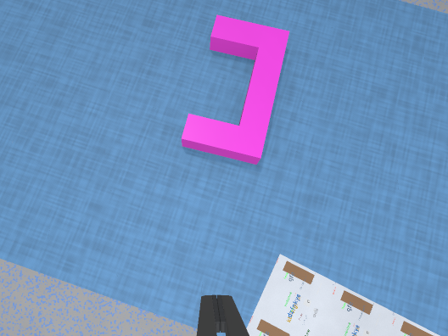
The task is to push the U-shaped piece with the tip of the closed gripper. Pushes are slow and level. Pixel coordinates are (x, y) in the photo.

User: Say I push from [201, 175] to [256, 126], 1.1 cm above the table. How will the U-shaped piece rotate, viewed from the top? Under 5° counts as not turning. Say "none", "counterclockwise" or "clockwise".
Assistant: counterclockwise
